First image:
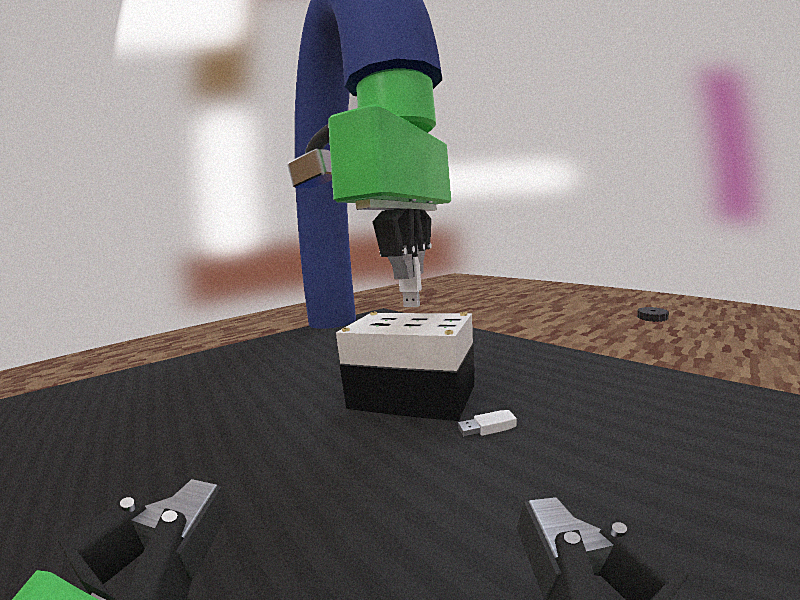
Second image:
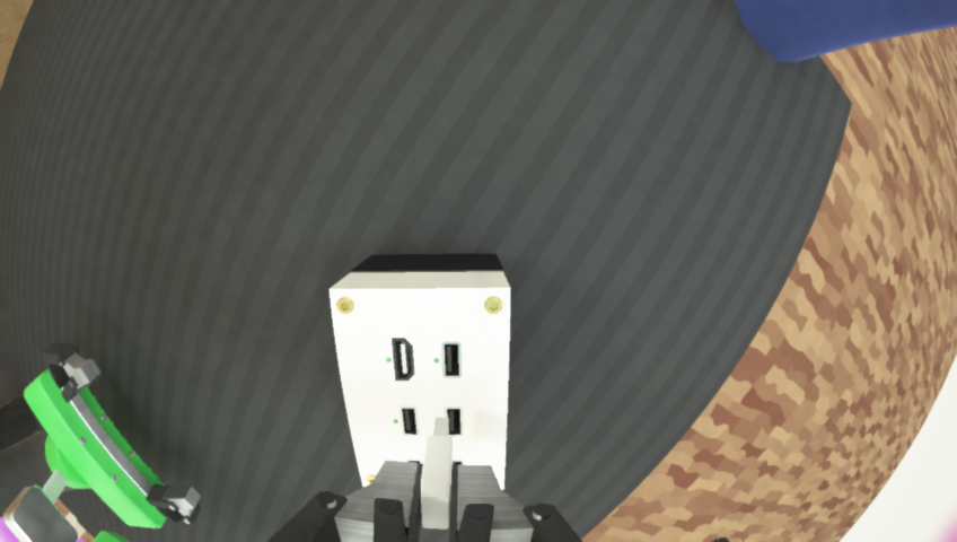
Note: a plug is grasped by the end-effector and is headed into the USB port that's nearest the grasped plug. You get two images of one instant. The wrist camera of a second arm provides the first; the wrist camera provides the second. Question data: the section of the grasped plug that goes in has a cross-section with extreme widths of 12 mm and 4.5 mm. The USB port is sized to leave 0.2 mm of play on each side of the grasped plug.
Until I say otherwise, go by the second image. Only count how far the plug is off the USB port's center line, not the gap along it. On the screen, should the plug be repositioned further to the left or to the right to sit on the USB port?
It should be repositioned further to the right.

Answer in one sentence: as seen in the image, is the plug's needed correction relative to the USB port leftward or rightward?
Its needed correction is rightward.

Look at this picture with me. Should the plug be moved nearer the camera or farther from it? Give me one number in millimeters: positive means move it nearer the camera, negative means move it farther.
-4 mm
